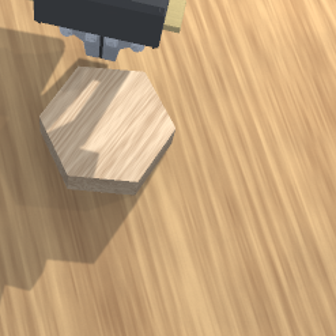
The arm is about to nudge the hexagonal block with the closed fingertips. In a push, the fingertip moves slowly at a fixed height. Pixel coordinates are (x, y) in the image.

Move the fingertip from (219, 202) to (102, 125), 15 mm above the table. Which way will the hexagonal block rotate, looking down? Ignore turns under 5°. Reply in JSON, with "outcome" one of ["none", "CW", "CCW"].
{"outcome": "none"}
